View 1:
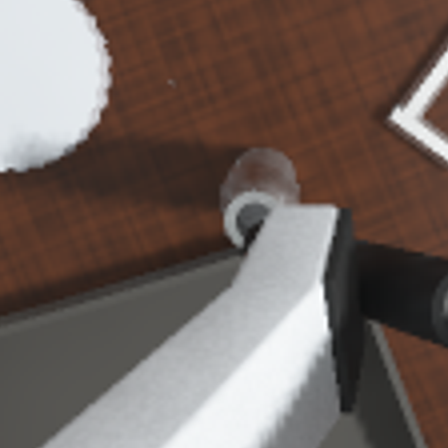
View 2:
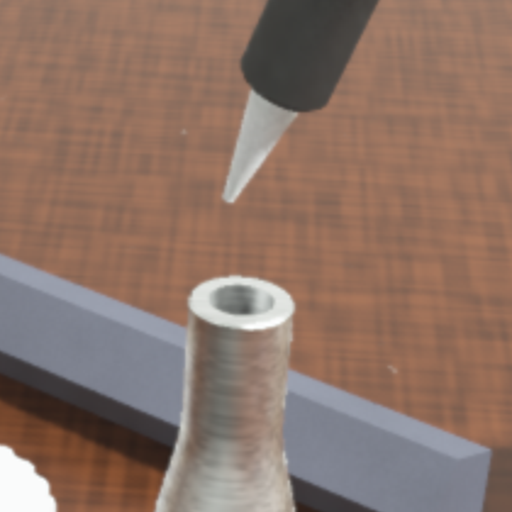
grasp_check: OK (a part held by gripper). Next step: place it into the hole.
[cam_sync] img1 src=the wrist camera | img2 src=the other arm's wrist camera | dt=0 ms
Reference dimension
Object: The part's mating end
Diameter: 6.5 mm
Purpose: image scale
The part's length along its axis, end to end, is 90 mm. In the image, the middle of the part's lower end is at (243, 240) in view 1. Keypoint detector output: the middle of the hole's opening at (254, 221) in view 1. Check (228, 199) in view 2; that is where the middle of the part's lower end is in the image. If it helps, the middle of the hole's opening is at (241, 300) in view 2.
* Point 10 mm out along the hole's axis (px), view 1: (253, 228)
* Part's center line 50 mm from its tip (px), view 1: (343, 272)
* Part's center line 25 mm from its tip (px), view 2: (316, 14)
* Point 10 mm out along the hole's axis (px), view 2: (246, 224)
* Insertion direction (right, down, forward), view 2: [-0.05, 0.79, 0.61]
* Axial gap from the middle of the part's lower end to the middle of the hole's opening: 13.6 mm
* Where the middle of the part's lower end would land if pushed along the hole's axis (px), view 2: (221, 302)
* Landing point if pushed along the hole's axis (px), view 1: (246, 230)

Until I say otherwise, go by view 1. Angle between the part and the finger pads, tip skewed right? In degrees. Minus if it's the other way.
-32

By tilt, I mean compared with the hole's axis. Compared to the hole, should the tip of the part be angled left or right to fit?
Right.

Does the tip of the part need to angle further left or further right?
Further right

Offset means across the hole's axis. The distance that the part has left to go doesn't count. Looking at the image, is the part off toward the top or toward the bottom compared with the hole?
It's off toward the bottom of the image.

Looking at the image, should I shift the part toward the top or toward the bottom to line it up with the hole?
Shift it toward the top of the image.

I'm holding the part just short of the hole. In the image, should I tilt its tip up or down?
Up

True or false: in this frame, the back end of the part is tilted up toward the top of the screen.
True
